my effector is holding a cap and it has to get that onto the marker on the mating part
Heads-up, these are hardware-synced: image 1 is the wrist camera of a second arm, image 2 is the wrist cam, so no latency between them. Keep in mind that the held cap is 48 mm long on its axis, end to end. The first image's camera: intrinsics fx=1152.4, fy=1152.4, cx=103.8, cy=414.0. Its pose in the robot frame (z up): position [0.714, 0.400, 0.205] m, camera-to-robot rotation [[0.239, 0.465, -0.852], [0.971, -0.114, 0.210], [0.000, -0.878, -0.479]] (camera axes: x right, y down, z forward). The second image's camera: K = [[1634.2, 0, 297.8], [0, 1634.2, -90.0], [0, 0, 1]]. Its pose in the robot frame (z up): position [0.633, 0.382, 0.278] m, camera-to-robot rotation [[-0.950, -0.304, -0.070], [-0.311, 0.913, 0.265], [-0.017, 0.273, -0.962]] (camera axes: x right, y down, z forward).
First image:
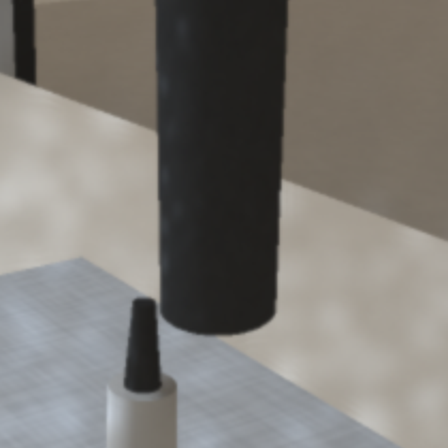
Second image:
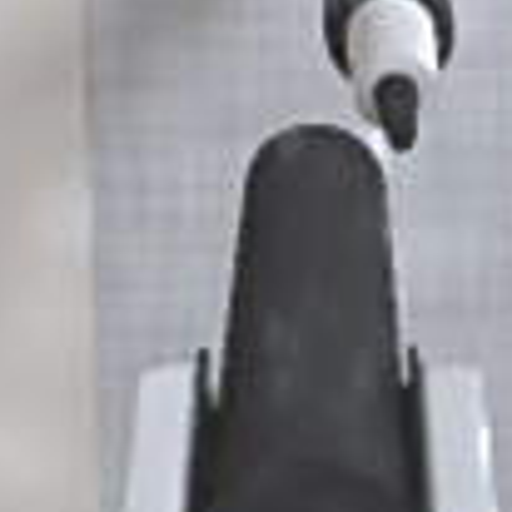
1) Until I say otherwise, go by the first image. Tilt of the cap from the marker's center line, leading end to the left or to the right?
Right

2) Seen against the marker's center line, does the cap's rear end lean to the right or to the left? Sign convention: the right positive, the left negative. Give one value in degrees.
-2

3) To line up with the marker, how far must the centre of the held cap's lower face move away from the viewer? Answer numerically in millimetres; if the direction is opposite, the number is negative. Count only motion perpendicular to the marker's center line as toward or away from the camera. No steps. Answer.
+3.0

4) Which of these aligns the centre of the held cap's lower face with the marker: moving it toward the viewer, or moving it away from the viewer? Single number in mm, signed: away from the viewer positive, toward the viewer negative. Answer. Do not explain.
+3.0

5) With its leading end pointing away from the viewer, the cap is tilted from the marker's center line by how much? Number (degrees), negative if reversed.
+2
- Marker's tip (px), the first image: (144, 301)
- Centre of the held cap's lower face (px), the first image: (217, 312)
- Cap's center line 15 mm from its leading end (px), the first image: (219, 162)
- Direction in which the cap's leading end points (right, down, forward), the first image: [0.04, 0.86, 0.50]
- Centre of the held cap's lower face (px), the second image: (315, 189)
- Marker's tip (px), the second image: (401, 138)
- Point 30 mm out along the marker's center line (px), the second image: (422, 339)
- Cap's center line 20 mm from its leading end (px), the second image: (312, 306)
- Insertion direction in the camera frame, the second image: [0.02, -0.27, 0.96]
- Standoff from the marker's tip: 0.4 mm
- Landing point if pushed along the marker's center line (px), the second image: (315, 186)
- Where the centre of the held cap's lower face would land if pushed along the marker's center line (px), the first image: (217, 315)
